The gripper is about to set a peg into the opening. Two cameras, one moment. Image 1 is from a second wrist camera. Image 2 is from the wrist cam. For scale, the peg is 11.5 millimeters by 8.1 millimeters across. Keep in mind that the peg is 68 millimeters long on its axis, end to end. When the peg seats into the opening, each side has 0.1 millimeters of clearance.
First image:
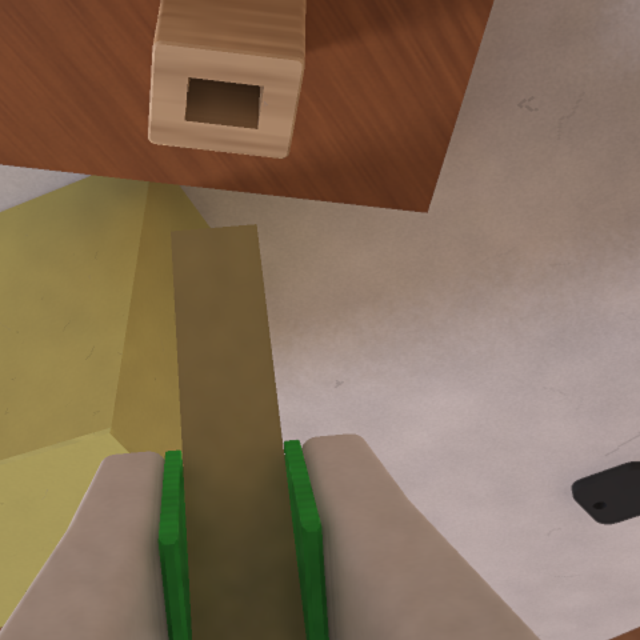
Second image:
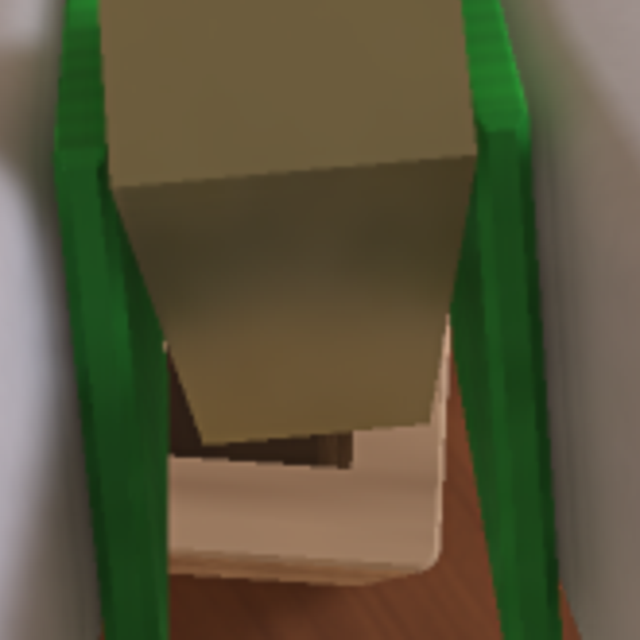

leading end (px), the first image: (215, 248)
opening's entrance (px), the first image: (223, 103)
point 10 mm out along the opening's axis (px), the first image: (219, 144)
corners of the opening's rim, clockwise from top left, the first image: (188, 77), (264, 86), (257, 129), (184, 120)
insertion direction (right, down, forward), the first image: [0.04, -0.75, 0.66]
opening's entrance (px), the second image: (260, 392)
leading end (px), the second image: (309, 354)
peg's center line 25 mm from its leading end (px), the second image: (302, 271)
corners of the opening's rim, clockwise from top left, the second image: (170, 315), (359, 330), (351, 469), (159, 455)
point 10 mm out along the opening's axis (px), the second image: (277, 377)
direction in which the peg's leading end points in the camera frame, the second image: [0.01, 0.37, 0.93]
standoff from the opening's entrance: 33.4 mm
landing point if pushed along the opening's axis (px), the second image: (247, 407)
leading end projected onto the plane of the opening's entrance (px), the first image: (228, 99)
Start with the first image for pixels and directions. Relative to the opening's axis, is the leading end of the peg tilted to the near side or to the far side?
near side
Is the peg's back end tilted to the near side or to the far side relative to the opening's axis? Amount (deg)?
2° to the far side
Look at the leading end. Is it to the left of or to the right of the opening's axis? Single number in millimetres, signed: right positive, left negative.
0.7
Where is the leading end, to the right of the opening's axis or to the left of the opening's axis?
right
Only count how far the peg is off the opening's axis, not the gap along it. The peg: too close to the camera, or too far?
Too close
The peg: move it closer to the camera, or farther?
Farther
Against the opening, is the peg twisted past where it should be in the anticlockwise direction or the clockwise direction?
anticlockwise
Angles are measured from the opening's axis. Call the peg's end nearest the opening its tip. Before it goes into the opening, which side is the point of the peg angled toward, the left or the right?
It's angled toward the left.
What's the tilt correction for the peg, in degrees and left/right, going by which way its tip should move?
7° right
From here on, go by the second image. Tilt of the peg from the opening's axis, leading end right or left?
right
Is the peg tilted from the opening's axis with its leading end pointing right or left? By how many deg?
7° right
